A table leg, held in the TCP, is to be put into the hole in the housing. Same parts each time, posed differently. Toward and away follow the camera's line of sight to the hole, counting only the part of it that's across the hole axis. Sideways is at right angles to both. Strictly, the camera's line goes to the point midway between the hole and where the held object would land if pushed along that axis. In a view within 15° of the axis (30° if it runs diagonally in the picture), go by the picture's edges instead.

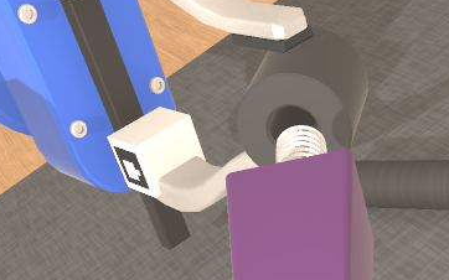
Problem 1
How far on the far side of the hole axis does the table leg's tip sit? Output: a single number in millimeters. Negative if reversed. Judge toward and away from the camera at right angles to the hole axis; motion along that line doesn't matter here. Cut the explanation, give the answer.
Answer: -6
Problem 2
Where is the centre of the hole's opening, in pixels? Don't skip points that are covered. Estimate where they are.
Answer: (293, 131)

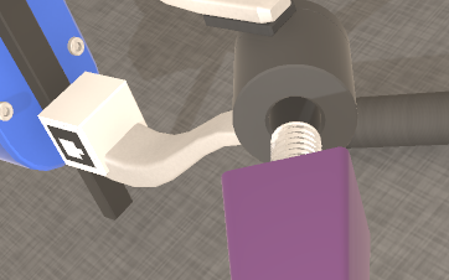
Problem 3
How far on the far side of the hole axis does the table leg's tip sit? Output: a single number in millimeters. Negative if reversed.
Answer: 0
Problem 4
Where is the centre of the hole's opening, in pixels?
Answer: (295, 121)

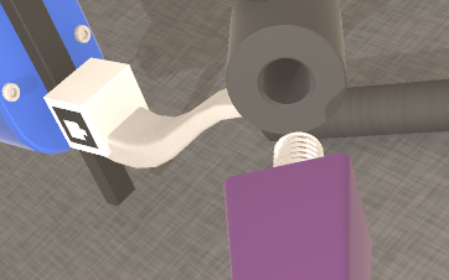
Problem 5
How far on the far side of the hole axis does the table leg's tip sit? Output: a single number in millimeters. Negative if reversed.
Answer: 4
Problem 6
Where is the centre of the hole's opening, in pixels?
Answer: (286, 83)

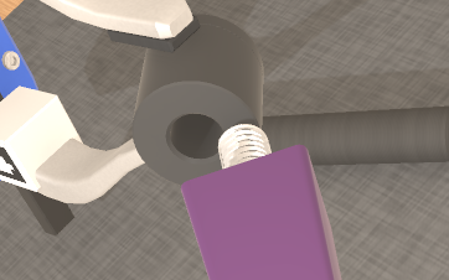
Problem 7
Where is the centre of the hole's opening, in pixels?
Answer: (197, 139)

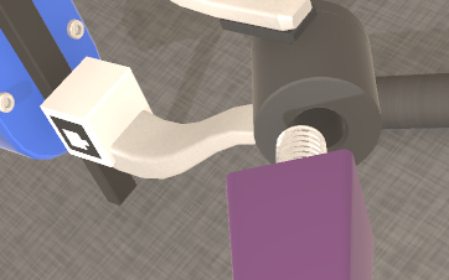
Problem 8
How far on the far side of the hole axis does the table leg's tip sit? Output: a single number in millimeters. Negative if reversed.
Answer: 2
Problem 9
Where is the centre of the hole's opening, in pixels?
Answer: (318, 131)

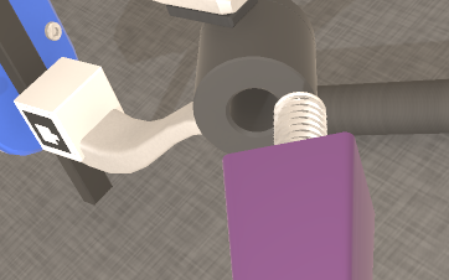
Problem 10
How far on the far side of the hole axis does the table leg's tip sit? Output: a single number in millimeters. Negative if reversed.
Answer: -7
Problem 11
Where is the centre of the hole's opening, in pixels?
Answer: (255, 112)

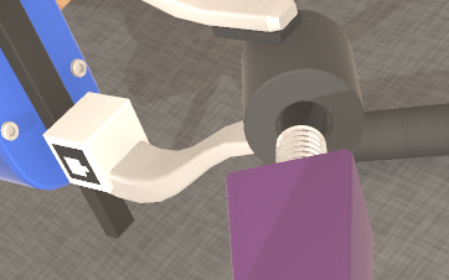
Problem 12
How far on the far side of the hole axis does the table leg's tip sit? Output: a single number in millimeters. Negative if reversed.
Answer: -2
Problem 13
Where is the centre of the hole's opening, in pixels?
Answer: (304, 125)

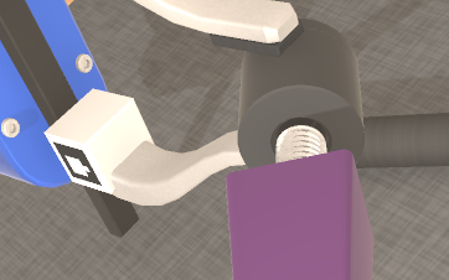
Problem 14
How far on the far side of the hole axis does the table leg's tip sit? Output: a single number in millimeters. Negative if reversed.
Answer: 0
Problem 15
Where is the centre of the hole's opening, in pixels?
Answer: (301, 142)
